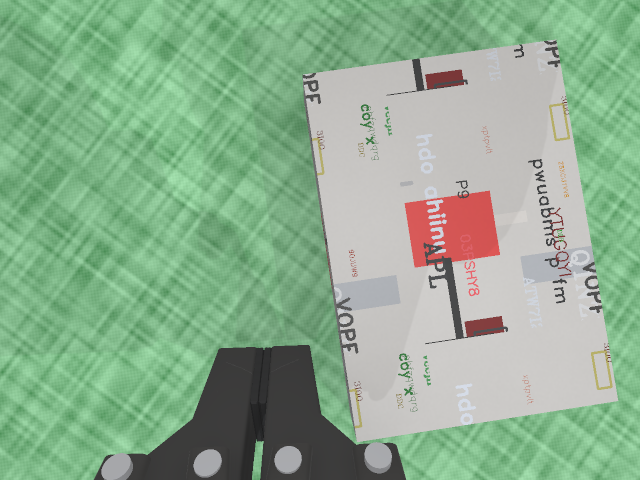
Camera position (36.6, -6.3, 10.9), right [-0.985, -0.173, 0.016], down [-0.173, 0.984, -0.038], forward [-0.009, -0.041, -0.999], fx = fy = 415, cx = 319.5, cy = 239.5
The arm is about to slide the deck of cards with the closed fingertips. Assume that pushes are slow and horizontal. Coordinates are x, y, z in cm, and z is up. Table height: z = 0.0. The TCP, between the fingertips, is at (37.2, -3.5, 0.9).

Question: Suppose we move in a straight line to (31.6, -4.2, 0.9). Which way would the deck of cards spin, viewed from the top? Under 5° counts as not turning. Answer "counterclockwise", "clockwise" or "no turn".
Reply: counterclockwise

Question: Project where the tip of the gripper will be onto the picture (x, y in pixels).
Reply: (504, 376)

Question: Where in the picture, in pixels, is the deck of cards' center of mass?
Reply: (447, 237)

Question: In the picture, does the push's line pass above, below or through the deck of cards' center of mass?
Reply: Below it

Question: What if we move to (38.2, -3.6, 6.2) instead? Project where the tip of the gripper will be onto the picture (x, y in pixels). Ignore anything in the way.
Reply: (118, 472)

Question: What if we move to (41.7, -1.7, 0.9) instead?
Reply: (65, 411)

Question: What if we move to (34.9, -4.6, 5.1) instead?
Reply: (411, 392)

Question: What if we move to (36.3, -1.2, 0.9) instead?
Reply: (287, 469)

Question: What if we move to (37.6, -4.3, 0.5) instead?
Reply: (257, 326)
